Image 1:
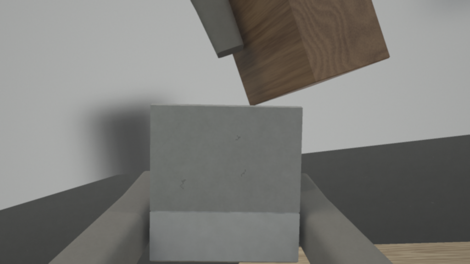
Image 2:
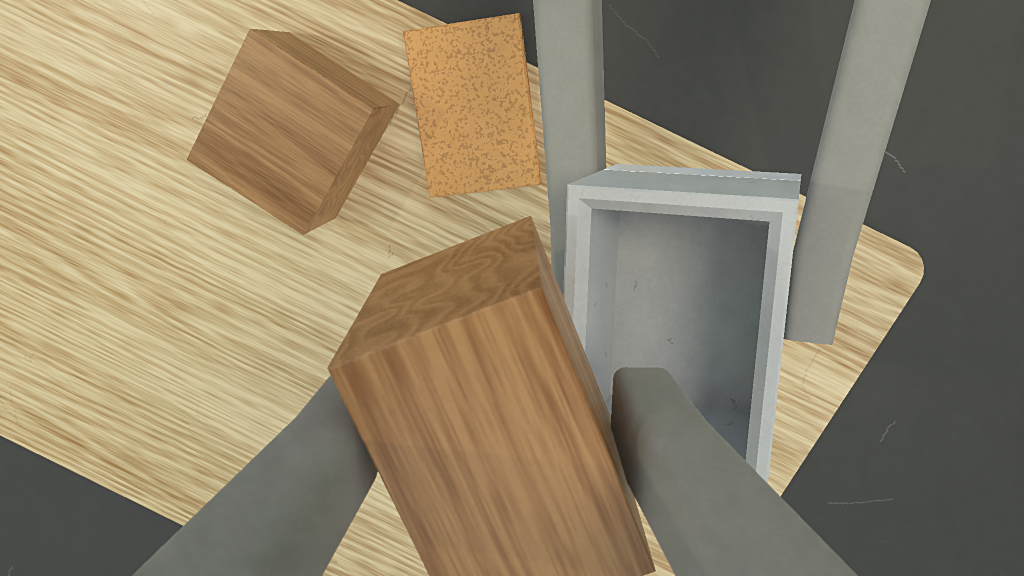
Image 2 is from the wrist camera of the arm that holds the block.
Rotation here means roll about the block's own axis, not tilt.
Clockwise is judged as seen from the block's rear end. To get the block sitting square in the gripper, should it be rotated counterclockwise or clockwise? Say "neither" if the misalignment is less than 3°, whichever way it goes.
clockwise

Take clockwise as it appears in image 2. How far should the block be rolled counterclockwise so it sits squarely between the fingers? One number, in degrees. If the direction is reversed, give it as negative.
-22

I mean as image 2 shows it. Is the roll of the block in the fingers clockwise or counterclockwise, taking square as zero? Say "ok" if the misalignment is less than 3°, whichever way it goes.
counterclockwise
